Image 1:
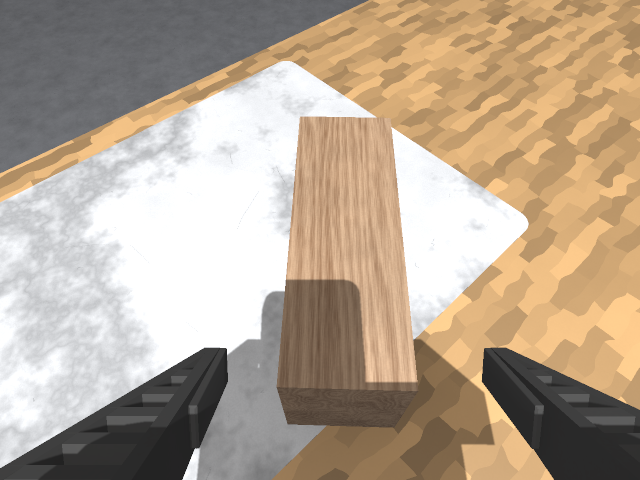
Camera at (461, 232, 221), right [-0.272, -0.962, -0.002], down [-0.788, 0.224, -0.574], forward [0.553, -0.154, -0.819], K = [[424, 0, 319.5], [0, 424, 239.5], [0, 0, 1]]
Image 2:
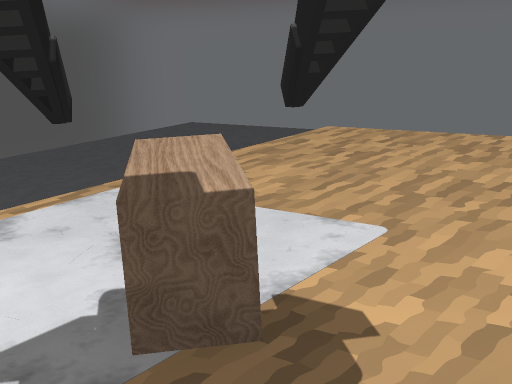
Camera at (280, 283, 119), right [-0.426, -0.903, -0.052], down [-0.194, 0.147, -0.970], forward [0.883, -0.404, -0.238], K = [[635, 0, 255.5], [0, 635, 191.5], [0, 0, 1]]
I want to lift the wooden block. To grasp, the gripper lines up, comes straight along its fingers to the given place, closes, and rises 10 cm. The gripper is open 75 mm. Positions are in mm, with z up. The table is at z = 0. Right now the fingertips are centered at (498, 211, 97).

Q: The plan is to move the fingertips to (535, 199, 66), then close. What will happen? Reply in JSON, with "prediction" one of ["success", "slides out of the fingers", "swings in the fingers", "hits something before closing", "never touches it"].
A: {"prediction": "slides out of the fingers"}
